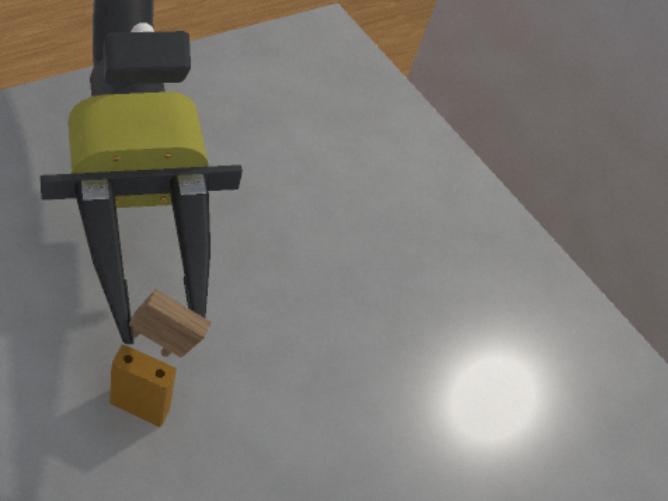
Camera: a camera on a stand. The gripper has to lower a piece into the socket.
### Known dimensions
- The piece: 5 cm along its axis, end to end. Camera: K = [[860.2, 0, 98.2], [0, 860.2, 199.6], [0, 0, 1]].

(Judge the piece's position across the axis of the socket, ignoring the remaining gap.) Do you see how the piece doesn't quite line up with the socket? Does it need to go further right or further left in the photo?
It needs to go further left.
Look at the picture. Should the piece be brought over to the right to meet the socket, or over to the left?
left
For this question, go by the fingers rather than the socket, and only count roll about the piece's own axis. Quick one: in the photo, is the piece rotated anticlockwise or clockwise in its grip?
It's rotated clockwise in its grip.
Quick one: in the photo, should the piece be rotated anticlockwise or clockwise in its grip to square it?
It should be rotated anticlockwise in its grip.
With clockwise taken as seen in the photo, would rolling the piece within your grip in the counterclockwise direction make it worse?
No
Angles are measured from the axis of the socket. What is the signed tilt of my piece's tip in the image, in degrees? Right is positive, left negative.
-18°
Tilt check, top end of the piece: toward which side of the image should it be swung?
Left
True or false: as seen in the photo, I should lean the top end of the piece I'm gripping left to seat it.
True
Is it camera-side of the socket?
Yes.
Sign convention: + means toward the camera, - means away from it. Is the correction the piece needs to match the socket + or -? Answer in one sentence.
The correction is -.
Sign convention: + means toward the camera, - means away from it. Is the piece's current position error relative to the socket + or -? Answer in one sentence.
The error is +.
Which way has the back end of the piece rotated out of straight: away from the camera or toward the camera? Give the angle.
Toward the camera, 7°
